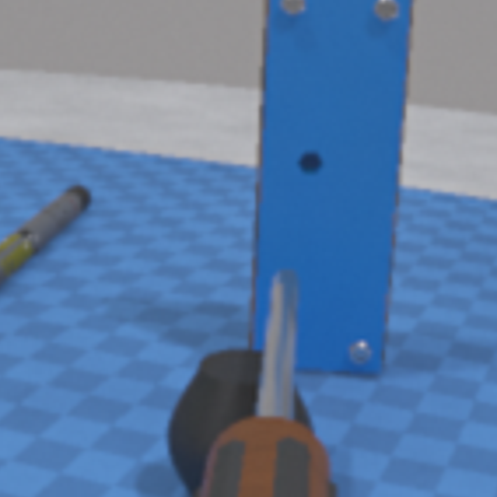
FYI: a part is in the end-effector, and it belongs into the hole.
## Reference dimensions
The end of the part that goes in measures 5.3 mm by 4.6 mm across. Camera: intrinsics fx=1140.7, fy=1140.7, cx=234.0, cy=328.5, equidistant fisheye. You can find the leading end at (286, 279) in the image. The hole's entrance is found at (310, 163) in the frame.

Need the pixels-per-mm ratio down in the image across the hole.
4.1

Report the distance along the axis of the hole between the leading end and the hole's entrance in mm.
Hard to tell when looking along the axis: probably 21 to 48 mm. A look from the side would help.

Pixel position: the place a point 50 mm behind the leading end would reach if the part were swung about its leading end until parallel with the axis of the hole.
(277, 379)

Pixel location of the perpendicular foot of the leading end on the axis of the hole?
(309, 211)

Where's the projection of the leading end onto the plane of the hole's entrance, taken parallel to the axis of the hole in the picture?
(291, 221)

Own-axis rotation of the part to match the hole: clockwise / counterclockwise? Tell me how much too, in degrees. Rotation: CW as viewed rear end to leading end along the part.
Can't tell exactly from this view: somewhere between 17° clockwise and 20° counterclockwise. I'd look again from closer, or from another side.

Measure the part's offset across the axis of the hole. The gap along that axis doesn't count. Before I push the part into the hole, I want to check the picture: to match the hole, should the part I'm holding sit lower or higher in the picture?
higher

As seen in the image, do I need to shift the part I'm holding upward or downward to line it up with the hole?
upward

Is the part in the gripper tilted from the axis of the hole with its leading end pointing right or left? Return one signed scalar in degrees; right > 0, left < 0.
0

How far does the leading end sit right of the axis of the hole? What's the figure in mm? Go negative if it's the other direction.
-4.3

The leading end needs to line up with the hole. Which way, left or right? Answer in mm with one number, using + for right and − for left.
4.3
